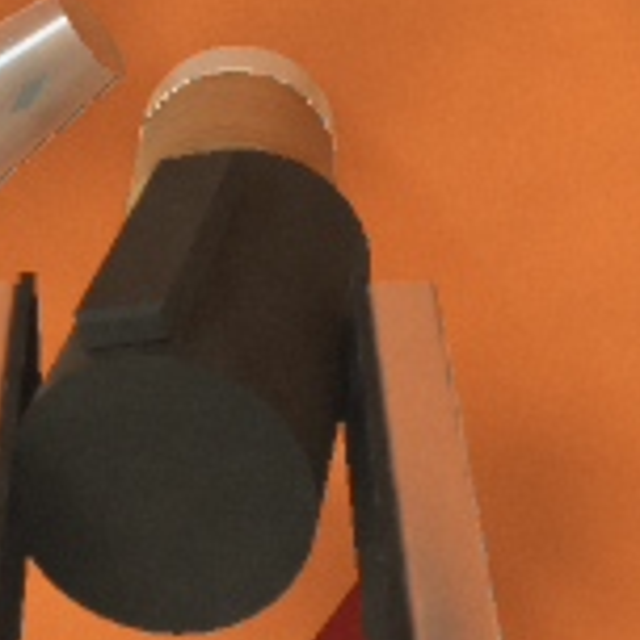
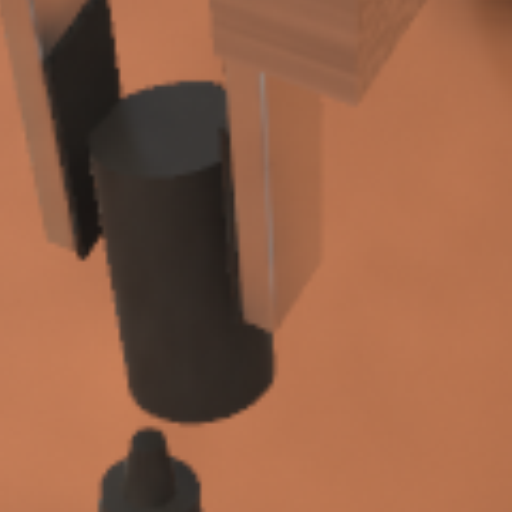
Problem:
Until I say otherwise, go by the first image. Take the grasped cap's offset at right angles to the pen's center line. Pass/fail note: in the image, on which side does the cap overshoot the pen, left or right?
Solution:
Right

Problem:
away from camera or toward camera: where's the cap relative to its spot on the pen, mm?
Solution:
toward camera, 8.8 mm

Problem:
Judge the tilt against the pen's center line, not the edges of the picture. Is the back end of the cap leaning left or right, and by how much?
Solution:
Left, 7°

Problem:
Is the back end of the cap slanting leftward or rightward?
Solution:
It slants leftward.
